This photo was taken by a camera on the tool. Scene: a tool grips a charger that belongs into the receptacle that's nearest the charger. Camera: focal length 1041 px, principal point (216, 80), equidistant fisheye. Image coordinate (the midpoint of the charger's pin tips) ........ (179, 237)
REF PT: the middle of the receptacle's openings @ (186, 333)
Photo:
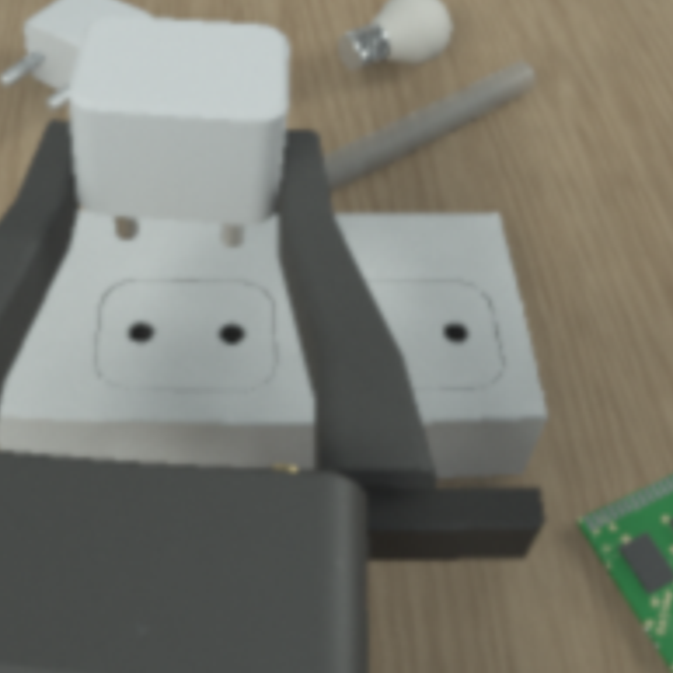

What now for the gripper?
Swing the charger's tail end 3° further from the camera, pivoting on its leading end. Turn it 2° anticlockwise, as seen from its tail end. Move the charger 0.08 cm to the right and 0.70 cm further from the camera. Then slide it straight in.

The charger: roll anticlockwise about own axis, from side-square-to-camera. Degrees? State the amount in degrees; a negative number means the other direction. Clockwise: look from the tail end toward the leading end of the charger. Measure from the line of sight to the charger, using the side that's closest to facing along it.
-4
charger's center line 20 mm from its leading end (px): (180, 158)
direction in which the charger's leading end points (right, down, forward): [-0.03, 0.76, 0.65]
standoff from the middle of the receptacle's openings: 3.65 cm
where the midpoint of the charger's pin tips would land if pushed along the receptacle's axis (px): (183, 359)
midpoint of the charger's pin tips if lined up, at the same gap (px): (182, 209)
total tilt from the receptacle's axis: 4°
